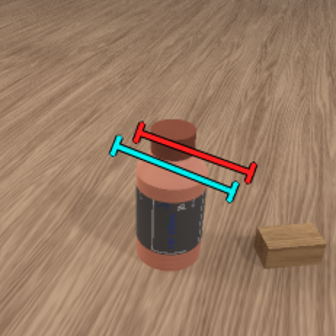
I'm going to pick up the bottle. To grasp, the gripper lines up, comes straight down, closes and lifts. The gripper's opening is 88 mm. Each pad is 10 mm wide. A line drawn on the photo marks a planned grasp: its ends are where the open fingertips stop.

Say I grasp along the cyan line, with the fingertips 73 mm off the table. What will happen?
It's held firmly, and lifts cleanly.
